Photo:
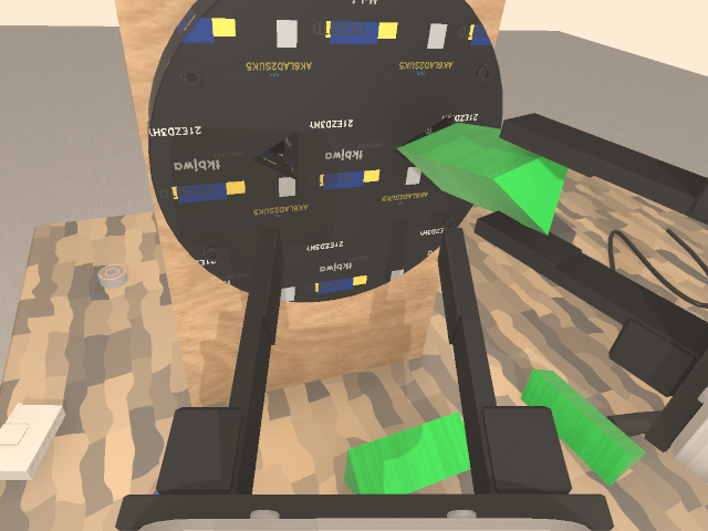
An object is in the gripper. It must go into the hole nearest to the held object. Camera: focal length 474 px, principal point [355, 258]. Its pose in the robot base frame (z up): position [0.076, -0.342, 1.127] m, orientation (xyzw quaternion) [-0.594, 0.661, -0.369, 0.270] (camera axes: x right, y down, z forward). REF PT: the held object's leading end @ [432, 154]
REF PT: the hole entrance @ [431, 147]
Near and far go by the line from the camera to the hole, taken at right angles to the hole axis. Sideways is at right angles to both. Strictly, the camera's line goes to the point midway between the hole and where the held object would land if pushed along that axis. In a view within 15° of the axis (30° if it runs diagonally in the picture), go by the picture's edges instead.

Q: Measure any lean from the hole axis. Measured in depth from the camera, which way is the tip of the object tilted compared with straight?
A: Away from the camera
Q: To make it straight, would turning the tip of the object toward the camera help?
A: Yes
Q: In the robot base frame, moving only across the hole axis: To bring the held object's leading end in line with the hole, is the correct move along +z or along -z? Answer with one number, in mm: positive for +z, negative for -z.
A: 0
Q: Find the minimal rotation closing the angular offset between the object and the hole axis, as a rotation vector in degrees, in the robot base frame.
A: [3, -16, 2]
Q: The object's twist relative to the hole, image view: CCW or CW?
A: CW
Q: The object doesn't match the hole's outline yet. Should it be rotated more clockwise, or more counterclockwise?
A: It should be rotated more counterclockwise.
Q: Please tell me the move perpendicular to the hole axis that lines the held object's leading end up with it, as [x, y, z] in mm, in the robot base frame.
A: [0.6, -3.2, -0.4]
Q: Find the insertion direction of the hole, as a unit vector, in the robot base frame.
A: [0.98, 0.20, 0.00]
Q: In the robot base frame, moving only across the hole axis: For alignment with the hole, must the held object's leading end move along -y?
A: Yes
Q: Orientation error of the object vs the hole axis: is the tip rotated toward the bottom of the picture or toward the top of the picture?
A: Down
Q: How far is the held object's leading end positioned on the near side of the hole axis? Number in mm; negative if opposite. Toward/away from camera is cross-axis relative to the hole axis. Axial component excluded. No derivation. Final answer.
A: 3
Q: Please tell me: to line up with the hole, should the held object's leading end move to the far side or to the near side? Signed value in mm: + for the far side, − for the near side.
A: 3
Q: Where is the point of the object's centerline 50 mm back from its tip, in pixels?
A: [505, 175]
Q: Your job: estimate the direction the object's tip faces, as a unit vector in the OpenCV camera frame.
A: [-0.32, -0.33, 0.89]
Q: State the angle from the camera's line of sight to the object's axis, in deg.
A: 29 degrees
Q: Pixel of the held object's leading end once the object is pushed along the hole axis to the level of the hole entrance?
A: [424, 147]
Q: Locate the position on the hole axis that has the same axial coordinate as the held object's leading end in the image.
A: [439, 154]
